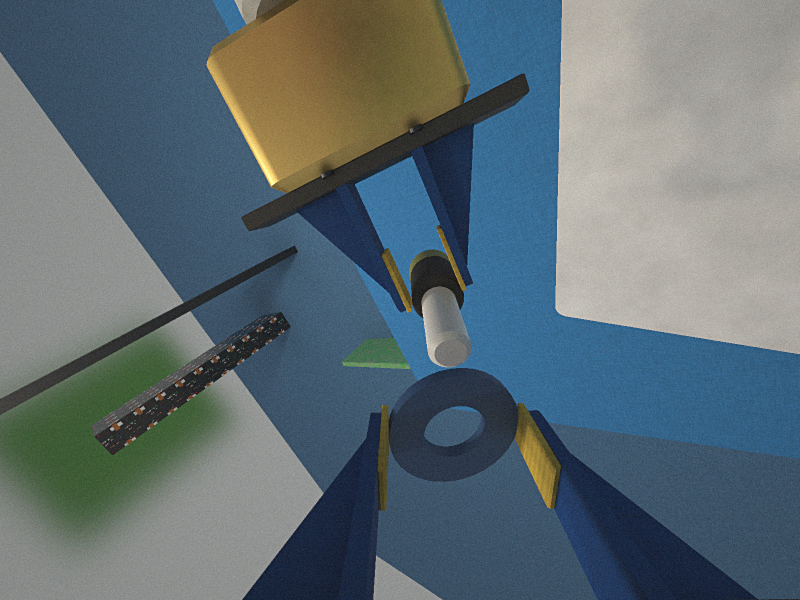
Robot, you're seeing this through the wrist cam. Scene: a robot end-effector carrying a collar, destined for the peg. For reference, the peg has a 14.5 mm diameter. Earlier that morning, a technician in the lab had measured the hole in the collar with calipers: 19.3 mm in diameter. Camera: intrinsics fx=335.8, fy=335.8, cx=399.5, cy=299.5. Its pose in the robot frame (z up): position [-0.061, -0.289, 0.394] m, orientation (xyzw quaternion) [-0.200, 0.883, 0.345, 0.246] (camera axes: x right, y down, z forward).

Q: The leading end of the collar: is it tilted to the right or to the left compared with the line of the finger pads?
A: left

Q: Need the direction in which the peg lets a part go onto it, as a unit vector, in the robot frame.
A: [0.50, 0.33, -0.80]

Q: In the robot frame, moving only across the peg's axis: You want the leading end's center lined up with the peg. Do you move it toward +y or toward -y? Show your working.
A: Move to the right ≈ 4.1 mm, along [-0.70, -0.38, -0.60]
Move further from the camera ≈ -17.1 mm, along [-0.50, 0.86, 0.04]
y: 4.1 × -0.38 + -17.1 × 0.86 = -16.3 mm
So: -y

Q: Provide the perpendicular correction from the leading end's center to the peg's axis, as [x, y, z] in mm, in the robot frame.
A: [5.7, -16.3, -3.1]

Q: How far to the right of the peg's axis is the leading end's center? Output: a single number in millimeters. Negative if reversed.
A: -4.1

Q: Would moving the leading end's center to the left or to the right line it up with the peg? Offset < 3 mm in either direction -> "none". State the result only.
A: right

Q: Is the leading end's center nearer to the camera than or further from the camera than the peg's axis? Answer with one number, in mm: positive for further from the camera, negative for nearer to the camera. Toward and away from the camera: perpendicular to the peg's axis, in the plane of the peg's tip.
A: 17.1

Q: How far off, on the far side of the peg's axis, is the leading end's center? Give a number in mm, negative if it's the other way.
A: 17.1

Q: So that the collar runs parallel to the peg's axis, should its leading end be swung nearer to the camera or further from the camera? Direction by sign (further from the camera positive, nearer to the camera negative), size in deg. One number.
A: -3

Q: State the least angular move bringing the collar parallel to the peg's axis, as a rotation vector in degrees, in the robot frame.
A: [-7, 7, -2]

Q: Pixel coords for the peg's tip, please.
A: (450, 353)

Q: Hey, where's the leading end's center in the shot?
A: (451, 422)

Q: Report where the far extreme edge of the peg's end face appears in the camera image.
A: (453, 366)

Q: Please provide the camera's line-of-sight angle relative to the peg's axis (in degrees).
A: 37

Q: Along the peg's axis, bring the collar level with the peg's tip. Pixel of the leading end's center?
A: (446, 395)

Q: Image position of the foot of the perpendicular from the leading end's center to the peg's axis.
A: (456, 378)

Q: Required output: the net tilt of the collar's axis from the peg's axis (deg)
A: 10
